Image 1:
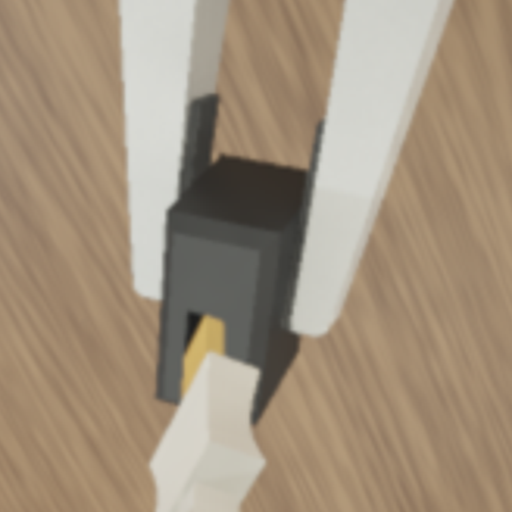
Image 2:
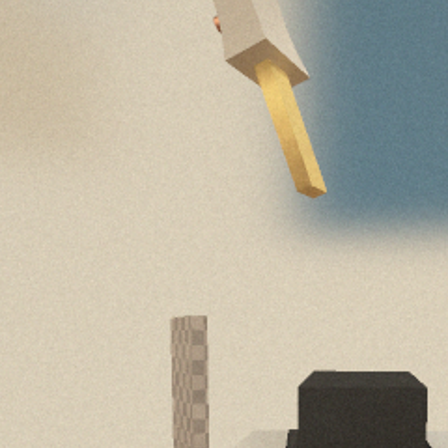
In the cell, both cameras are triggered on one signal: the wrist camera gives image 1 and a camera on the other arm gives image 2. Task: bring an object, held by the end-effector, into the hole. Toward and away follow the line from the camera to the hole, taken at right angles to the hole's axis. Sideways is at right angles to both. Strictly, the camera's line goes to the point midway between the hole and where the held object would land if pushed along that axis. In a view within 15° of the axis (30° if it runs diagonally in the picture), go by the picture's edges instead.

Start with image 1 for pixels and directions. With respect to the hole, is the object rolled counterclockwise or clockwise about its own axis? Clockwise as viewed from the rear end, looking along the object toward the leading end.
clockwise

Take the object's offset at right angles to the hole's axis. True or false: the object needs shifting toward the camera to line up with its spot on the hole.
False

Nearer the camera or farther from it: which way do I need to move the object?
Farther from it.

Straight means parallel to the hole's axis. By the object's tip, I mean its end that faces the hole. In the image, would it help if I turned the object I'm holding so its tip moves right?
Yes

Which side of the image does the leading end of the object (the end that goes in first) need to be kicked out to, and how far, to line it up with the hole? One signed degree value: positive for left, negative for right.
-18°
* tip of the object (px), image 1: [202, 339]
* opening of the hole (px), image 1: [194, 334]
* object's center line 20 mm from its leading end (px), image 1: [202, 427]
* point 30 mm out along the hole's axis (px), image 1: [122, 430]
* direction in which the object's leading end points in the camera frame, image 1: [0.04, -0.64, 0.77]
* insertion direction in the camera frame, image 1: [0.38, -0.57, 0.73]
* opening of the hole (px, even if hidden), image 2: [367, 372]
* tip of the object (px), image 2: [312, 192]
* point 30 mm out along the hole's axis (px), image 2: [369, 192]
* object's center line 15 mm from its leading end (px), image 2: [278, 92]
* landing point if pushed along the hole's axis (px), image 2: [311, 370]
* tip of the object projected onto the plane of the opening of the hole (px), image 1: [260, 260]

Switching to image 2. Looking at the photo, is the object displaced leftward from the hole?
Yes

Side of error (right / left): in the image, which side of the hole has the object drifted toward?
Left

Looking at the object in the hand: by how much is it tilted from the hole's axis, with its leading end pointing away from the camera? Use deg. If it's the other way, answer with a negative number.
0
